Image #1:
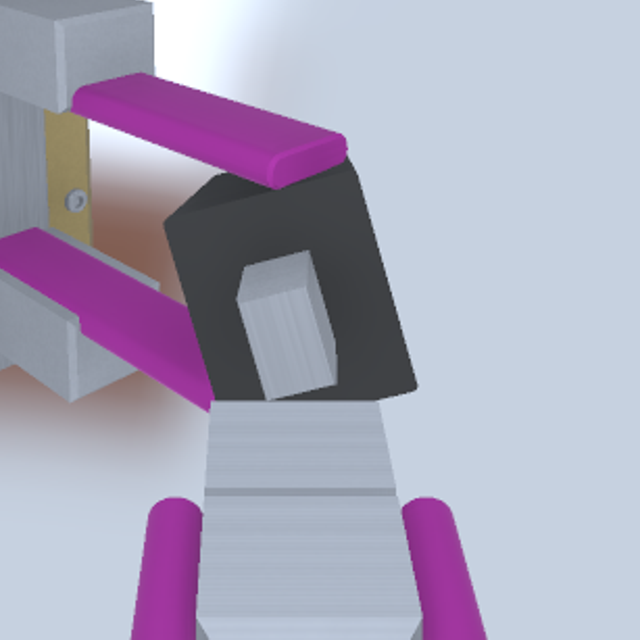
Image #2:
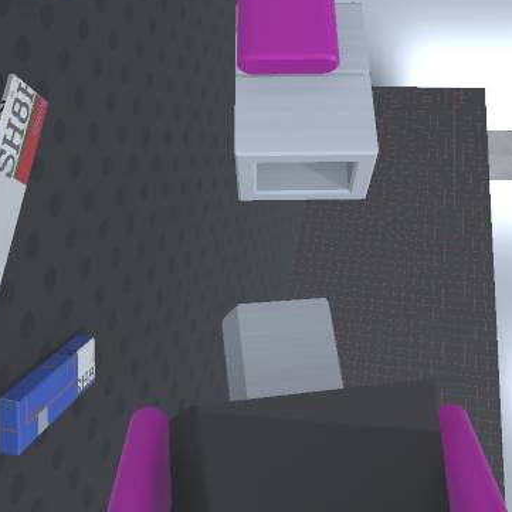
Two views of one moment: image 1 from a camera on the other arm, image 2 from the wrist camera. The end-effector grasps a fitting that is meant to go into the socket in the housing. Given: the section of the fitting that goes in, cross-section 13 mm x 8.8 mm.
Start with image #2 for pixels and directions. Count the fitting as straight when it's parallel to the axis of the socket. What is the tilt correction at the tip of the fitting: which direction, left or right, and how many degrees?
Right, 7°
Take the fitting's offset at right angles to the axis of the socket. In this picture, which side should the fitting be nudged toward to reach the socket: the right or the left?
It should be nudged toward the right.
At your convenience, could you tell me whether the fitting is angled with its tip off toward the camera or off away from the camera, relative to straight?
Toward
